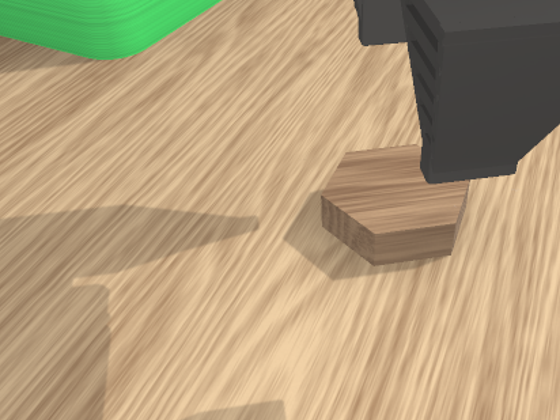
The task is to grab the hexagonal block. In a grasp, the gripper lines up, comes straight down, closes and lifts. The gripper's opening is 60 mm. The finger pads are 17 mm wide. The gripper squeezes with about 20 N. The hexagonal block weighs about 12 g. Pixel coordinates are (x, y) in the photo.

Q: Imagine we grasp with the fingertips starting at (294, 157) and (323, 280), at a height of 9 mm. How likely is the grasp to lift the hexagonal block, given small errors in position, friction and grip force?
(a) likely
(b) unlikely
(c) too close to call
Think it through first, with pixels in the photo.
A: Way in: clear.
The fingers overlap it by 4 mm from their tips.
They only catch its edge, so the first finger pushes it aside.
Answer: b
